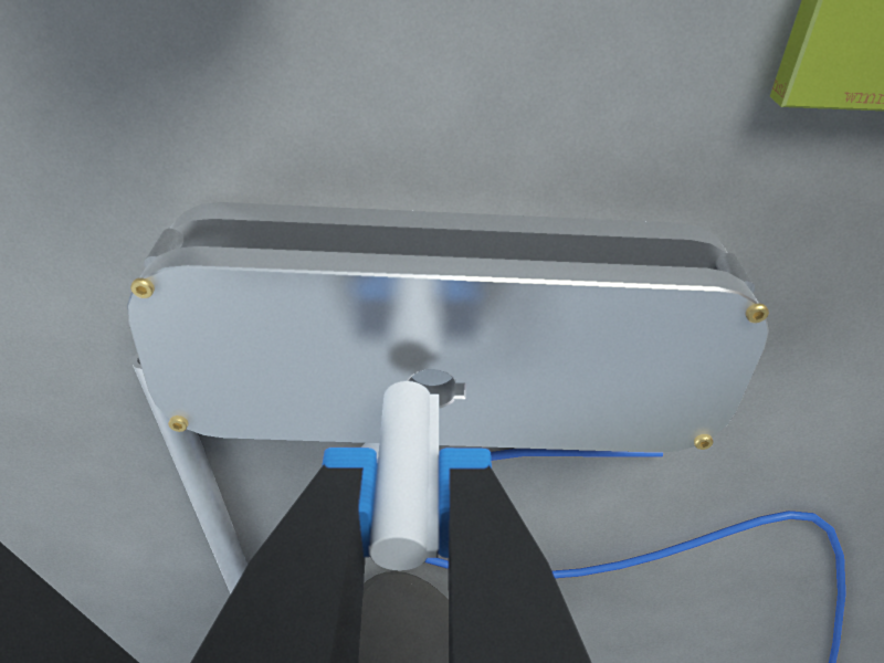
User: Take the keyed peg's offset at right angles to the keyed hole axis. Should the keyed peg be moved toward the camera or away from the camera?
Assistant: away from the camera
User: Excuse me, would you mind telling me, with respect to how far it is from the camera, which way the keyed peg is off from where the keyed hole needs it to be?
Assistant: Too near the camera
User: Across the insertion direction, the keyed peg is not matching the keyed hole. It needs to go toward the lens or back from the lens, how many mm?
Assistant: Back from the lens, 3.8 mm.
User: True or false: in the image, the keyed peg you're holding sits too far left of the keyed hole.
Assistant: True
